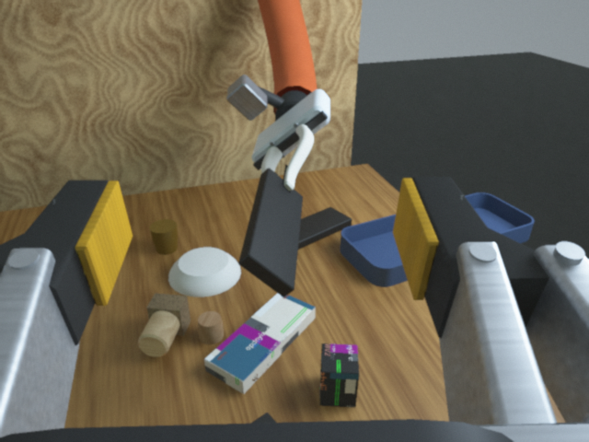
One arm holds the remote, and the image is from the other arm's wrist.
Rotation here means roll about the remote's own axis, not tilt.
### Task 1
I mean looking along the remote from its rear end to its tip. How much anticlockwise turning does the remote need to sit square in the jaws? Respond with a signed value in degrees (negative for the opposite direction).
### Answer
+6
